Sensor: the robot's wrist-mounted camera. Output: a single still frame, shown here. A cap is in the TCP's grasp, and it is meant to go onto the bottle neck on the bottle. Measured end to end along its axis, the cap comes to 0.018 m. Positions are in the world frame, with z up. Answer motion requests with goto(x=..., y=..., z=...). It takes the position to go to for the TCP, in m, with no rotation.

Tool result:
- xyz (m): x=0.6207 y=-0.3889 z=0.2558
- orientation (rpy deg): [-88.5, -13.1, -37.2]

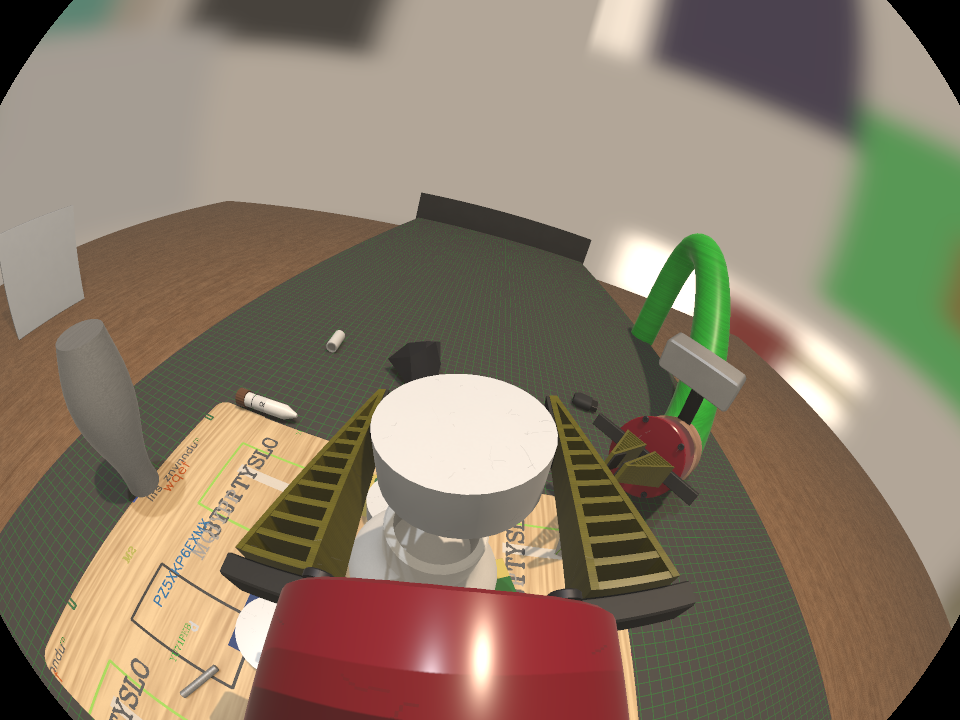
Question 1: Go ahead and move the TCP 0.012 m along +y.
goto(x=0.6207, y=-0.3769, z=0.2558)
